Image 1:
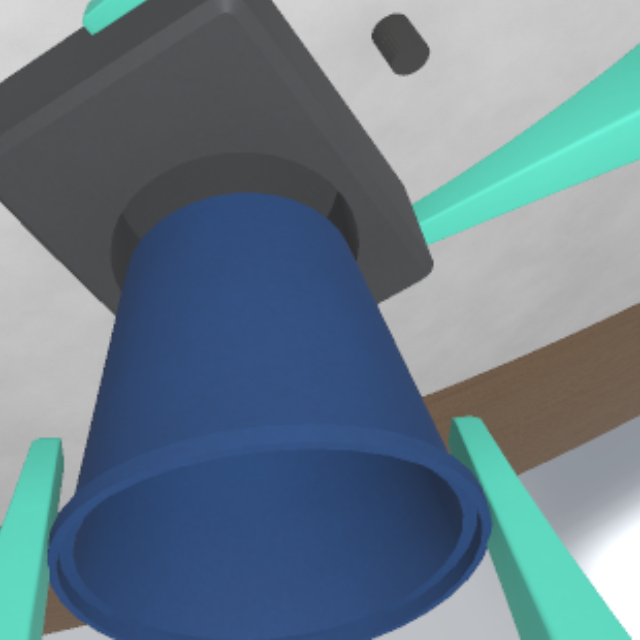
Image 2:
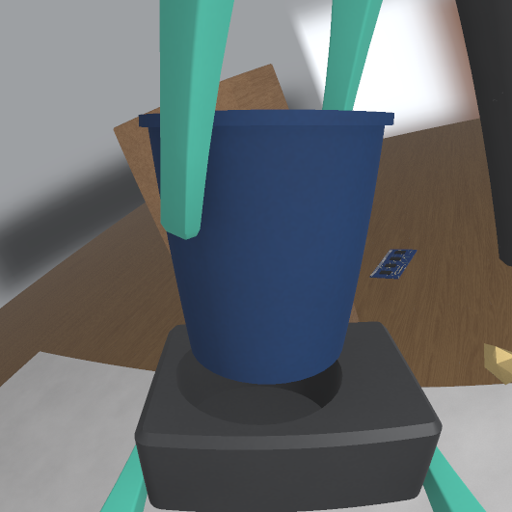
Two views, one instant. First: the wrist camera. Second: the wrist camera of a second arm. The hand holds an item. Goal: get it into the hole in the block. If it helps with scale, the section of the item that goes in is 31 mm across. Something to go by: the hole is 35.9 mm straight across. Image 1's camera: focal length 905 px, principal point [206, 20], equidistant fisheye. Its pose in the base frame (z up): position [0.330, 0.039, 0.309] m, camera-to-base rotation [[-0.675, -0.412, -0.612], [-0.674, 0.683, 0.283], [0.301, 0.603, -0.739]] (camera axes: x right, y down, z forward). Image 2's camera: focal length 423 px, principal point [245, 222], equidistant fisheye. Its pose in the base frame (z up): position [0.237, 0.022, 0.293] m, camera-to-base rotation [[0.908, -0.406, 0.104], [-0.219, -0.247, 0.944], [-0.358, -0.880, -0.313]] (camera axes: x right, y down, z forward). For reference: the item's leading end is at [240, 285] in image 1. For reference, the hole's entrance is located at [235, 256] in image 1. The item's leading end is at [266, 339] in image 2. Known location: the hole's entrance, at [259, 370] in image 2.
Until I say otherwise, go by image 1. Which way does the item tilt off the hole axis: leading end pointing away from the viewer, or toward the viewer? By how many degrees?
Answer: 0°
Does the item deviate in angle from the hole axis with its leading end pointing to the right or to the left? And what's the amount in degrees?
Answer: 0°
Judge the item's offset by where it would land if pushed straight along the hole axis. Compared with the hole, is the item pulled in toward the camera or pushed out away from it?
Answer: Pulled in
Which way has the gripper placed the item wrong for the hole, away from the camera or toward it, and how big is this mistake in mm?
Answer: Toward the camera, 1.9 mm.
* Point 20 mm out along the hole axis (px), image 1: [245, 355]
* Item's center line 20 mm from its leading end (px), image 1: [252, 394]
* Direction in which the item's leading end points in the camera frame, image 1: [-0.04, -0.42, 0.91]
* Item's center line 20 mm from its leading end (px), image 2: [267, 246]
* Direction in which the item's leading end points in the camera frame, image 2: [0.02, 0.97, 0.26]
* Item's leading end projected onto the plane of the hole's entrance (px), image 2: [266, 372]
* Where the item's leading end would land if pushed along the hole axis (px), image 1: [236, 246]
